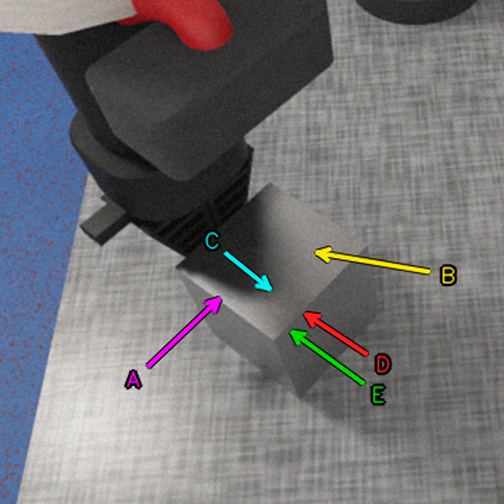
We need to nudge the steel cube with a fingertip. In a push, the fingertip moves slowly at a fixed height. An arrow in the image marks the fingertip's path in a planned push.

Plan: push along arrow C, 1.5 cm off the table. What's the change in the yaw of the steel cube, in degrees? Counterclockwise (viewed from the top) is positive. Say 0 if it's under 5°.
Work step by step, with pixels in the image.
The push goes from (226, 253) to (269, 288).
In the image, it goes mostly right.
The center of mass is at (284, 292). Projected to the push's height, it's at (290, 308).
The push's line passes through the center of mass.
Pushing right, through the center of mass, slides it with almost no turn.
Answer: 0
